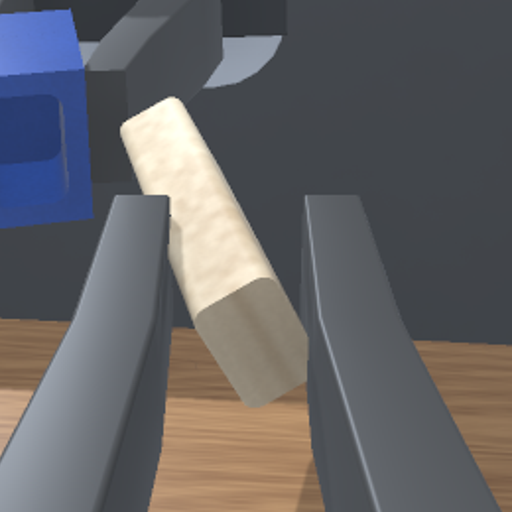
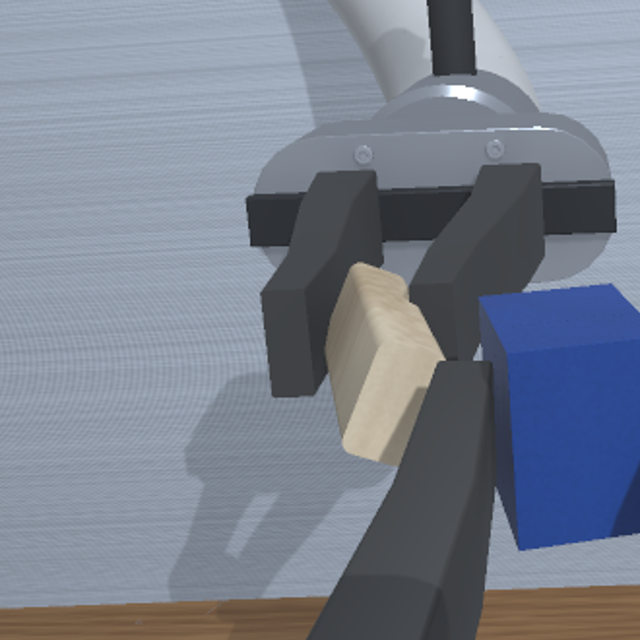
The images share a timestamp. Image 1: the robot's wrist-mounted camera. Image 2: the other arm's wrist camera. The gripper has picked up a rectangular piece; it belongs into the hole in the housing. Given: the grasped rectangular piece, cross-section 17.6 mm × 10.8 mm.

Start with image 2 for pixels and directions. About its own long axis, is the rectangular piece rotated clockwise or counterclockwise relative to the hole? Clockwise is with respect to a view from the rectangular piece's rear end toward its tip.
Counterclockwise

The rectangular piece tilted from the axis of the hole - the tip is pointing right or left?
Right

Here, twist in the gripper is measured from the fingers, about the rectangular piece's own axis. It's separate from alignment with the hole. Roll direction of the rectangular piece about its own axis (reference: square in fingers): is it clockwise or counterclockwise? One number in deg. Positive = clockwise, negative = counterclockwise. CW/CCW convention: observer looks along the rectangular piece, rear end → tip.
-26

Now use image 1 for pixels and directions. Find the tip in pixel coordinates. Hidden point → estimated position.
[171, 152]

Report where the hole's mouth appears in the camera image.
[25, 152]

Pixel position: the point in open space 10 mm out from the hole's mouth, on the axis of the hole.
[28, 183]

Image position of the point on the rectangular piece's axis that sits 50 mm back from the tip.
[259, 343]

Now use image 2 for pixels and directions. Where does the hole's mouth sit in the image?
[549, 376]

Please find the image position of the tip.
[395, 405]

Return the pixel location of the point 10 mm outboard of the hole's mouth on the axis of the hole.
[537, 355]

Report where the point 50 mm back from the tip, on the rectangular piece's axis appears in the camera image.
[364, 313]

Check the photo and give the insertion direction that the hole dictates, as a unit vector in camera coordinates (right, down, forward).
[0.22, 0.23, -0.95]

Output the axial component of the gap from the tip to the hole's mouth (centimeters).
0.10 cm

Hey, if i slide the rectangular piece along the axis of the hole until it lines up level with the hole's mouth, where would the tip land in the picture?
[396, 407]

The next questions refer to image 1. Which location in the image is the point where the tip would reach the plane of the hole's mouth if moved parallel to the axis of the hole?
[170, 149]

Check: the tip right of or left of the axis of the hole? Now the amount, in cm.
Right, 2.20 cm

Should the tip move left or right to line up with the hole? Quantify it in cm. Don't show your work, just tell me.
Left, 2.20 cm
